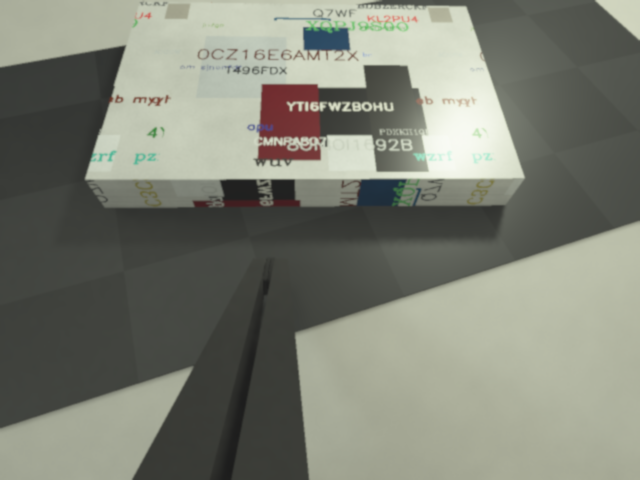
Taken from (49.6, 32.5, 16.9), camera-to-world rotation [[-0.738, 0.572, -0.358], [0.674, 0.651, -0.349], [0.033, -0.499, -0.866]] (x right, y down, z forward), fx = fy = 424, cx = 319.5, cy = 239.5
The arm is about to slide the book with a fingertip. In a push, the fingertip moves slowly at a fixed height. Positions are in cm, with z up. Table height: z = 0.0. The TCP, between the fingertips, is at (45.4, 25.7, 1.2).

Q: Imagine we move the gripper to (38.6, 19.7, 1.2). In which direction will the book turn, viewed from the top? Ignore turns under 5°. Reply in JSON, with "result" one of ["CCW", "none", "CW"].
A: {"result": "none"}

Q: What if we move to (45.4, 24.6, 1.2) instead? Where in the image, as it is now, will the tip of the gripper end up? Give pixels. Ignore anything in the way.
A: (254, 247)

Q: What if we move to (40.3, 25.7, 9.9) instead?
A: (393, 17)
